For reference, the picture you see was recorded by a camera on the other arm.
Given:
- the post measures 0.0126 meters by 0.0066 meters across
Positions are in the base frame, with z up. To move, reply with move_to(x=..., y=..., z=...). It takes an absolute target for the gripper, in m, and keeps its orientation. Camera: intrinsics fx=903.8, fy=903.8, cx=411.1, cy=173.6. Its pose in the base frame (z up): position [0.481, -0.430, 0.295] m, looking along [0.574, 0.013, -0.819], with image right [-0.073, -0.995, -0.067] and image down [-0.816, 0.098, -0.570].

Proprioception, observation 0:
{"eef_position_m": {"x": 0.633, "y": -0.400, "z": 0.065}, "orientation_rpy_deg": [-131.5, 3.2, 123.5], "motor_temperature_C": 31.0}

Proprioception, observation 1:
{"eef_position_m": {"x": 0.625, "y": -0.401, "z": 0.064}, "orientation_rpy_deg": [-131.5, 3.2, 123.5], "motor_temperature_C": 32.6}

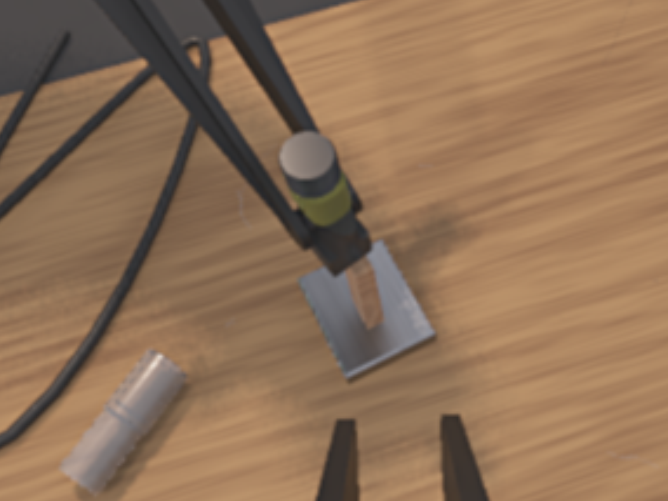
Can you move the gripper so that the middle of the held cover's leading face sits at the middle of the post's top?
move_to(x=0.623, y=-0.407, z=0.054)

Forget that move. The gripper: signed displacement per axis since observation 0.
{"x": -0.008, "y": -0.001, "z": -0.001}
